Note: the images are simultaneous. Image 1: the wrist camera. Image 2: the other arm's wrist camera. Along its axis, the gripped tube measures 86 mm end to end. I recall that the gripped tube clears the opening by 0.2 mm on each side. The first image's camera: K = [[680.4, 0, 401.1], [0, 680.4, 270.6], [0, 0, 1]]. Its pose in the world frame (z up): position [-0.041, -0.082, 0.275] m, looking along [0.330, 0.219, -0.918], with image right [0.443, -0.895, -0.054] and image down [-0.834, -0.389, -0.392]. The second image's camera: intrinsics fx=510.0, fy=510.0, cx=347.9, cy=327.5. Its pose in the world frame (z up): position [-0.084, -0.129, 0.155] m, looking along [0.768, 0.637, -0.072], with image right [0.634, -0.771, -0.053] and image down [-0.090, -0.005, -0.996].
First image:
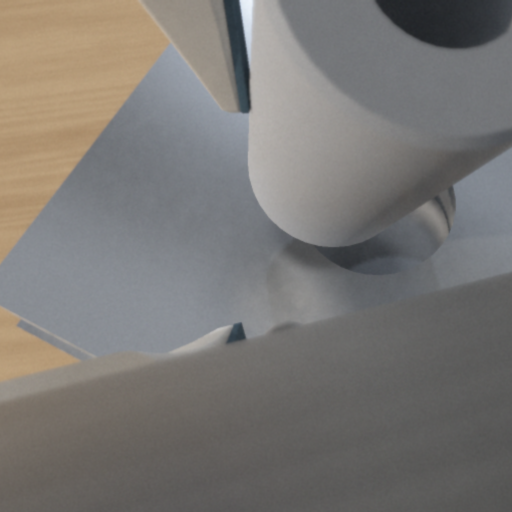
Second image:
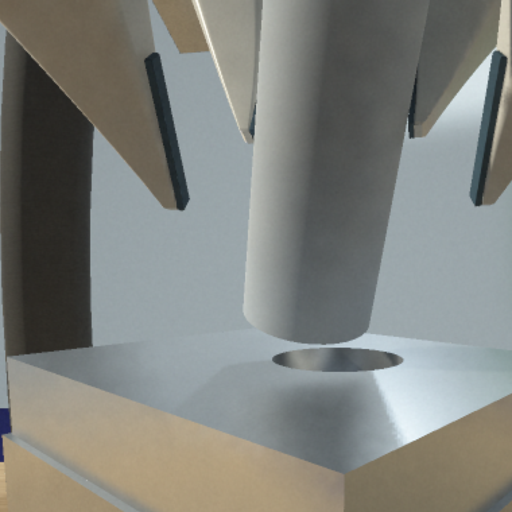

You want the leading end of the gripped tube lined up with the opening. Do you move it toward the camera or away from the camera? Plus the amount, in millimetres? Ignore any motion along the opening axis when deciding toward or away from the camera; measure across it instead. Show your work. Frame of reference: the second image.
The second image: tip at [307, 313], opening at [337, 358]
The first image: tip at [332, 165], opening at [377, 202]
Let g be the gap along the axis, d the offset away from the second image's camera, and s the offset to the right in the second image
s ≈ -8.6 mm
In the second image it looks 12.4 mm out along the axis: 0.98 g + 0.18 d + 0.01 s = 12.4
In the first image it looks 8.2 mm out along the axis: 0.45 g + 0.87 d + 0.21 s = 8.2
Solving: g = 11.7 mm, d = 5.4 mm
So: Toward, 5.4 mm

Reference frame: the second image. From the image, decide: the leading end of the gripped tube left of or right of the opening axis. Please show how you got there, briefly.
Tip at [307, 313], opening at [337, 358]
Gap along the axis ≈ 11.7 mm
Pushed straight in, it lands at [307, 354]
Its miss has a component of 30.6 px left
Scale that way ≈ 3.57 px/mm
Offset = 30.6 / 3.57 = 8.6 mm
So: Left

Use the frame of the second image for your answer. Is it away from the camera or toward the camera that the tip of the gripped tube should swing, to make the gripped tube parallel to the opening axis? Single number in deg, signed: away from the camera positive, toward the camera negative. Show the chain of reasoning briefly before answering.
If it were straight, the gripped tube would be seen about 84° from end-on
It's seen about 65° from end-on
Its back end leans 84 - 65 = 19° toward the camera, so its tip points away from the camera
So: -19

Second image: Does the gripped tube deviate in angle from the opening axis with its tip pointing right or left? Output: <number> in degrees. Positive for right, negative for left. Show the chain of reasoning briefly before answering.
Tip at [307, 313]
50 mm back along its center line: [330, 126]
If it were straight, that would be at [307, 129]
The difference has a component of 23.9 px right
At about 3.93 px/mm, that's 23.9 / 3.93 = 6.1 mm
Its back end leans asin(6.1 / 50) = 7° that way, so its tip points left
So: -7
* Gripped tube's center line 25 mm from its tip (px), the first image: [349, 134]
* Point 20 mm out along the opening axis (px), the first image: [376, 157]
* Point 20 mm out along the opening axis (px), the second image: [338, 285]
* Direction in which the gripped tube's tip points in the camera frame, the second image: [-0.15, 0.89, 0.44]
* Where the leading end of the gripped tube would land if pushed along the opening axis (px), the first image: [336, 190]

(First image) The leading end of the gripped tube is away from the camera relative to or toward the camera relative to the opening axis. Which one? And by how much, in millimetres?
Away, 3.9 mm

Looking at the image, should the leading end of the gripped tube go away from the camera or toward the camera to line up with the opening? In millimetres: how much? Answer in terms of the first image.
Toward, 3.9 mm

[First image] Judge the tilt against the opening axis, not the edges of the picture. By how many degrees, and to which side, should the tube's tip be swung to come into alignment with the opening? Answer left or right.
10 degrees, right

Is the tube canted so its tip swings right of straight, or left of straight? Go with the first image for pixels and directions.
Left
